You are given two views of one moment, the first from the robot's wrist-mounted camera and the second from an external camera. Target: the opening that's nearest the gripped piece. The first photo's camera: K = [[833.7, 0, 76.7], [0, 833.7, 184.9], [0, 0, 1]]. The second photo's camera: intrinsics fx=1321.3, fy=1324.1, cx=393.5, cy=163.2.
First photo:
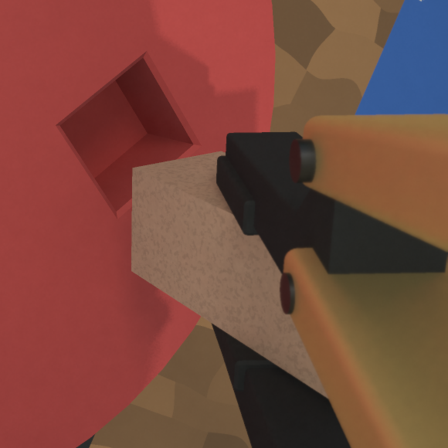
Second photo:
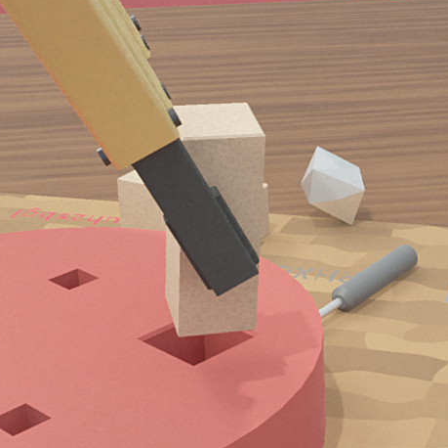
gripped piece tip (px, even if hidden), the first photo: [174, 209]
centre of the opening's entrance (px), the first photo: [132, 136]
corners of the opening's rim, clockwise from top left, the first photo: [61, 126], [145, 57], [196, 145], [118, 212]
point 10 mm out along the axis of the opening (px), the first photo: [157, 142]
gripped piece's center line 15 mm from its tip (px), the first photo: [224, 234]
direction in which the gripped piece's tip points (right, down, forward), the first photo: [-0.50, -0.27, 0.82]
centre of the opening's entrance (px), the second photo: [198, 336]
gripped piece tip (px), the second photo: [210, 314]
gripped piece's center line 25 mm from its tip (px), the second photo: [212, 232]
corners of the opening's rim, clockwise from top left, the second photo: [141, 338], [202, 310], [255, 334], [194, 363]
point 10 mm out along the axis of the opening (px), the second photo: [196, 304]
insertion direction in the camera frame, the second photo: [0.01, 0.94, 0.34]
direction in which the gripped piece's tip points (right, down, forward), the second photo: [-0.08, 0.90, 0.42]
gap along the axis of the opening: 13 mm
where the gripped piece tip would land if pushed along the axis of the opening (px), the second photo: [212, 356]
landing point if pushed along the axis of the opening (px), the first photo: [141, 196]
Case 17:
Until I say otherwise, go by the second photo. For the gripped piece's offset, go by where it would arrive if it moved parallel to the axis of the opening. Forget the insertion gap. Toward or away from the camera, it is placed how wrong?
Too much toward the camera
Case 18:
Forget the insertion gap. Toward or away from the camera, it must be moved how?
Away from the camera
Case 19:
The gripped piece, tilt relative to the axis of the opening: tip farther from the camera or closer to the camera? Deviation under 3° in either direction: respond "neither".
farther
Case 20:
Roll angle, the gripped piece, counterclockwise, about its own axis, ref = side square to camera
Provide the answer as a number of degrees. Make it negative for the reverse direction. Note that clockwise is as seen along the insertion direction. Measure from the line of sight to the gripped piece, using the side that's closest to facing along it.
12
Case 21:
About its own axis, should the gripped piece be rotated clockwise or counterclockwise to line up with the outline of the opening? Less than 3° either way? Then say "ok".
counterclockwise
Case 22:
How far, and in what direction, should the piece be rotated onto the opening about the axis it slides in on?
31 degrees counterclockwise
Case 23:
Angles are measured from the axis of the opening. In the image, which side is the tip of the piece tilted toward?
Left
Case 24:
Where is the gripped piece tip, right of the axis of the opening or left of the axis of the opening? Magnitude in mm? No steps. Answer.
4 mm right
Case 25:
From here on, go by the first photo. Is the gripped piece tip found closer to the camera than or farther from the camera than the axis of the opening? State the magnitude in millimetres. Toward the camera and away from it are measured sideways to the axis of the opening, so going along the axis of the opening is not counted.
7 mm farther
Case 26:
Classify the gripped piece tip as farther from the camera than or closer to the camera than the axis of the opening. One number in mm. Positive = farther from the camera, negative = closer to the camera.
7
